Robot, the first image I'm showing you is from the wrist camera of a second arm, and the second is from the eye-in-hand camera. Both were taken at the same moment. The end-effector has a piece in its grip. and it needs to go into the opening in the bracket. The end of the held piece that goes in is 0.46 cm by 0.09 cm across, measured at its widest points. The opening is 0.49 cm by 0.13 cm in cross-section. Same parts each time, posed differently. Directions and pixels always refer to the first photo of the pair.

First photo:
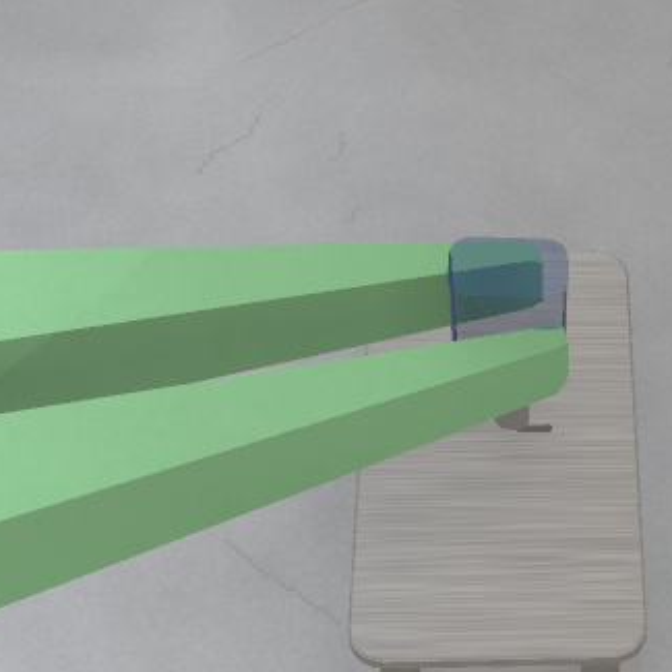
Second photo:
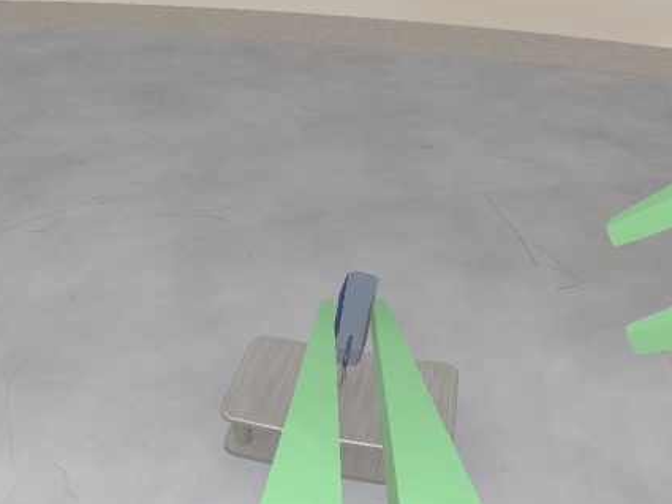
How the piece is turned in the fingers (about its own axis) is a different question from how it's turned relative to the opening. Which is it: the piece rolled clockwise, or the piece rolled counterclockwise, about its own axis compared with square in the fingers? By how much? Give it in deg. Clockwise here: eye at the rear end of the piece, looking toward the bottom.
16° clockwise
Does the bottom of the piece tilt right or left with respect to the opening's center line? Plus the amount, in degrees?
0°
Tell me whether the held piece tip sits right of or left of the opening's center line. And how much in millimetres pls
3.0 mm left

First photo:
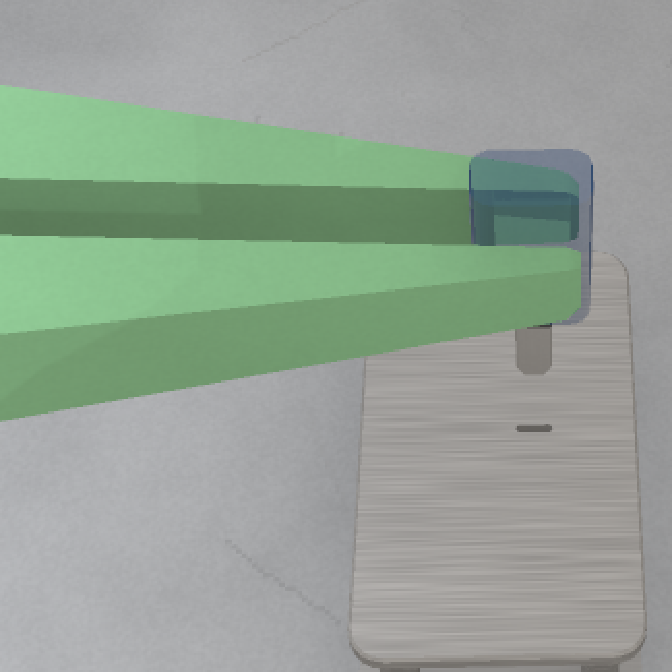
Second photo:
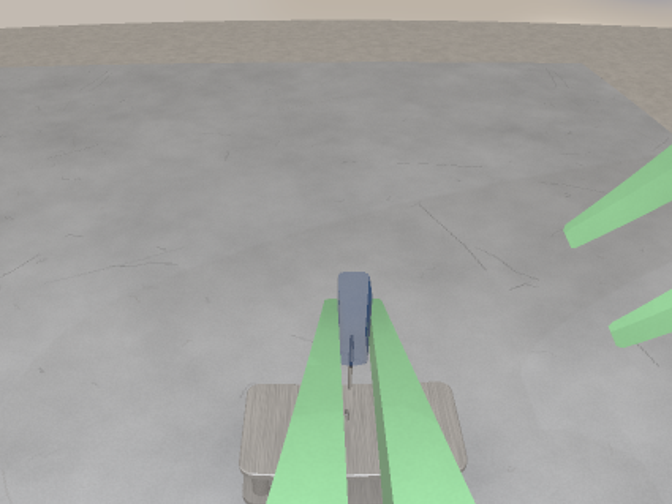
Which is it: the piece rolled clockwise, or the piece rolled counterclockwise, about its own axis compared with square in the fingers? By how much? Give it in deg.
0°
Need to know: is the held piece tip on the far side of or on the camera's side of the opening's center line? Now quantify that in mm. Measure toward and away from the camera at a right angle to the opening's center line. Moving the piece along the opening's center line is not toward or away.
0.1 mm to the camera's side
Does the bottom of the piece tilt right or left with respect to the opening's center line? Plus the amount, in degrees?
0°
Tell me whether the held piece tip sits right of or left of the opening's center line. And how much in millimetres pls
0.1 mm right
